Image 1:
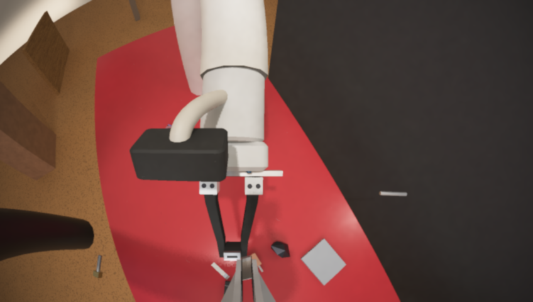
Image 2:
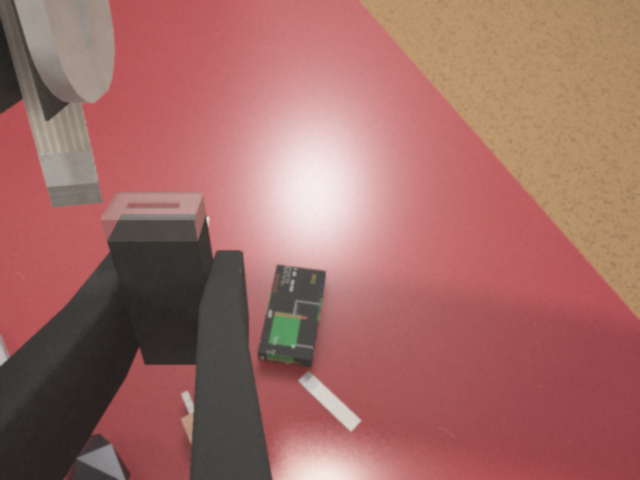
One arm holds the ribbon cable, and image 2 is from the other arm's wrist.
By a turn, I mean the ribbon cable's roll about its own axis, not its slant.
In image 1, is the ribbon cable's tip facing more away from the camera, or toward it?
away
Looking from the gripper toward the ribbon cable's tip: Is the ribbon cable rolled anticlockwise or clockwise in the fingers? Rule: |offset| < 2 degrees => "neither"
anticlockwise
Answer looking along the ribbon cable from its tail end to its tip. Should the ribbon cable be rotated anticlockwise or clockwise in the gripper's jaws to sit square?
clockwise
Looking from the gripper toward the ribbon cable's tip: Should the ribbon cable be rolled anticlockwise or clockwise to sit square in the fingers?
clockwise
